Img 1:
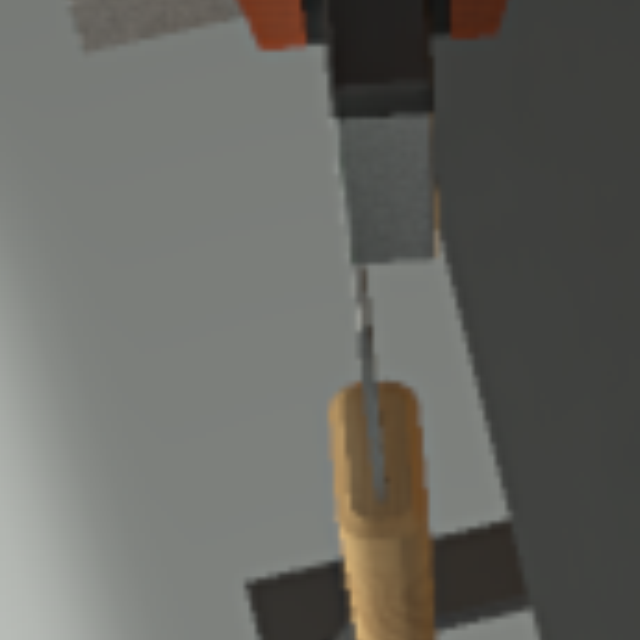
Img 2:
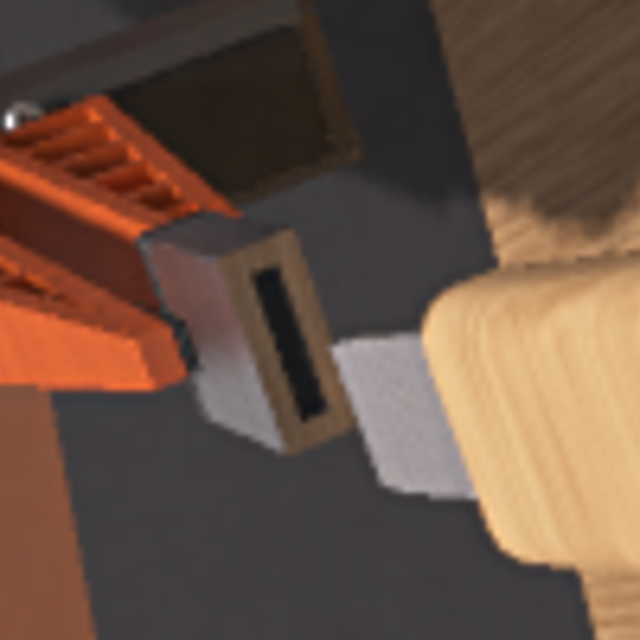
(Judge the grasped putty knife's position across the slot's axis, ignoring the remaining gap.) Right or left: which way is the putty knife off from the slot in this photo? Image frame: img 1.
It's off to the left.

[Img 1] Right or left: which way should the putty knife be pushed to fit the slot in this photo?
It should be pushed to the right.

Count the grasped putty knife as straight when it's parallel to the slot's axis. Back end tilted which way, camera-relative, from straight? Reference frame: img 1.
Toward the camera.

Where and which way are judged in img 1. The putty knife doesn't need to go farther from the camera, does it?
No, it doesn't.
